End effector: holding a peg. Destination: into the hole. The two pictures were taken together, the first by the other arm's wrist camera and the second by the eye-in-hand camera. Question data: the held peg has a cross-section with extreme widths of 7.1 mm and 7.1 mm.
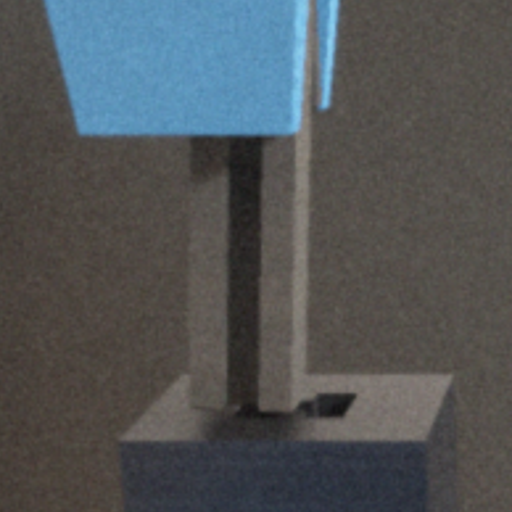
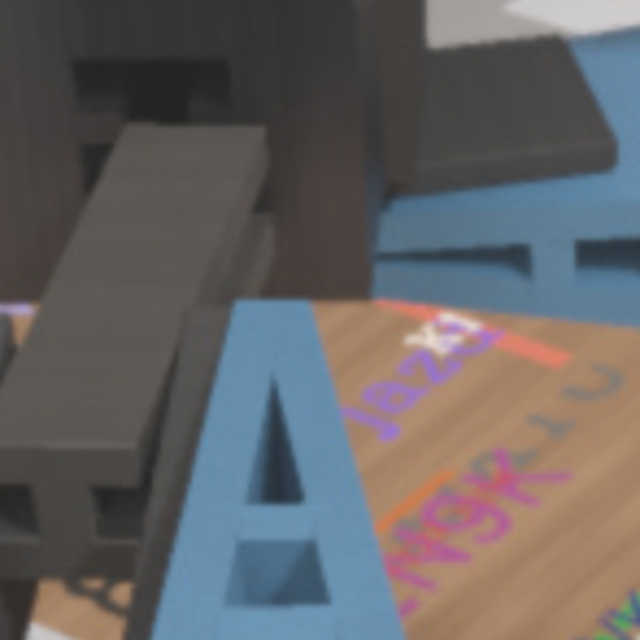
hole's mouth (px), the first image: x=296, y=405
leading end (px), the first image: x=248, y=403
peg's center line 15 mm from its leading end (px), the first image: x=250, y=189
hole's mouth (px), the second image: x=155, y=128
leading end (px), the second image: x=201, y=187
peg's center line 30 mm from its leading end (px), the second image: x=72, y=494
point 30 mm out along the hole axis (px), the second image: x=78, y=464
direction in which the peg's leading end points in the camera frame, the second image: [0.07, -0.50, 0.86]
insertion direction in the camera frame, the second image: [-0.01, -0.55, 0.83]
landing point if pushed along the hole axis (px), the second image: x=203, y=181
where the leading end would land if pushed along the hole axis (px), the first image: x=248, y=412
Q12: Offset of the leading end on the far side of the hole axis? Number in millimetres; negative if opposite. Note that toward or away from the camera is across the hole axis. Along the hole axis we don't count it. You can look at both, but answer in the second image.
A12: 2
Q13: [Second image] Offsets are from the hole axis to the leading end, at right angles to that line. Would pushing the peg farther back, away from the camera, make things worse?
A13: Yes
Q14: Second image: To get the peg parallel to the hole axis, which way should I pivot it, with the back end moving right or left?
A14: right
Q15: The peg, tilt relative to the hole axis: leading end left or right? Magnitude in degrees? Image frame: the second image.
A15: right, 5°
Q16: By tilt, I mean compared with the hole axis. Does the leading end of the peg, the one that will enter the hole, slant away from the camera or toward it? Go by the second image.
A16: away
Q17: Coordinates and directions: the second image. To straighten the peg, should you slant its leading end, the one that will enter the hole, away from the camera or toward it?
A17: toward
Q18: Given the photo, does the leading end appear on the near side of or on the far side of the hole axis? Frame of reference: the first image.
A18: near side
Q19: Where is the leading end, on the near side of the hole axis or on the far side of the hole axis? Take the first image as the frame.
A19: near side
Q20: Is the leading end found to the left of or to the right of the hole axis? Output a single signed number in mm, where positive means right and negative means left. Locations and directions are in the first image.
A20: -3
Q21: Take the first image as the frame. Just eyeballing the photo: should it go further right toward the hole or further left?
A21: It should go further right.
